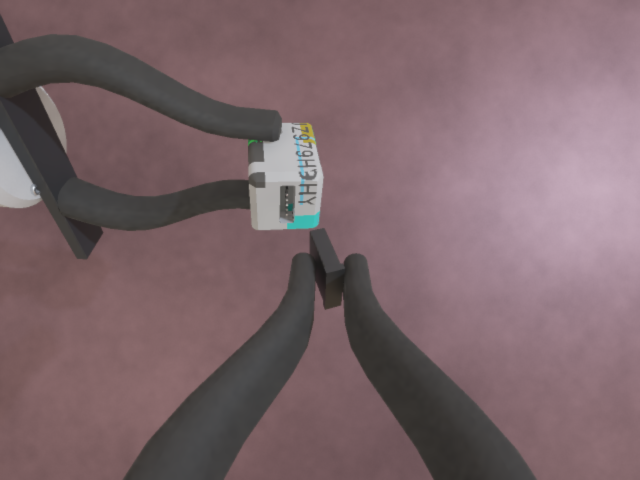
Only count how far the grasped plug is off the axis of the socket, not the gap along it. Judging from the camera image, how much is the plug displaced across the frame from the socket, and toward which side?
8.0 mm toward the right
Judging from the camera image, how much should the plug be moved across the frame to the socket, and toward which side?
8.0 mm toward the left
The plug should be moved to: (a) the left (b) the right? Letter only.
a
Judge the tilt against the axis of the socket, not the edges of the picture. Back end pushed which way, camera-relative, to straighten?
Toward the camera.
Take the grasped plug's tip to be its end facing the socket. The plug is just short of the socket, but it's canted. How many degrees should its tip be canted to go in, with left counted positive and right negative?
-10°
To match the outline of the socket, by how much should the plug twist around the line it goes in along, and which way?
Clockwise, 4°.
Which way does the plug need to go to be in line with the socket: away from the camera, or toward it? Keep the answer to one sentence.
It needs to go away from the camera.
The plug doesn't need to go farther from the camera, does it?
Yes, it does.
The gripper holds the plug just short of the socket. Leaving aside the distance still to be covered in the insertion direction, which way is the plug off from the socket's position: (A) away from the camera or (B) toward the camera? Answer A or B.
B
